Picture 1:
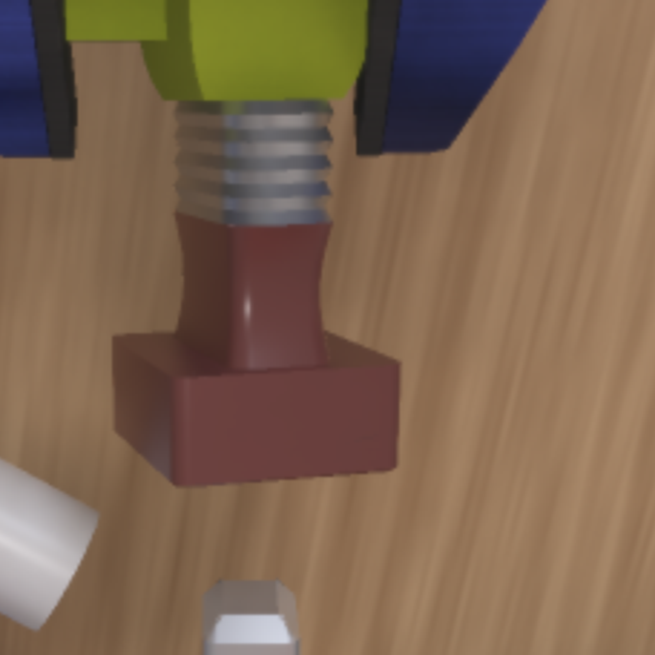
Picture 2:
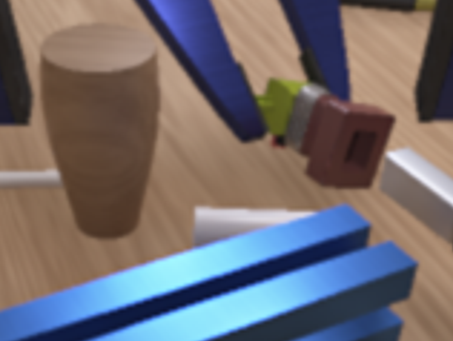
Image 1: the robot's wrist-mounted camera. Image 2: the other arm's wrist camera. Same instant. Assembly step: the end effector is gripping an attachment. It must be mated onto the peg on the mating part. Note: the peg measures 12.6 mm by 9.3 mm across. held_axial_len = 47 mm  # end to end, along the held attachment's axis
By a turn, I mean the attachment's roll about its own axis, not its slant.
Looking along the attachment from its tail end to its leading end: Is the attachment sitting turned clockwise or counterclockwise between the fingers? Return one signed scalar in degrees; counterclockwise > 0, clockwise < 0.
17
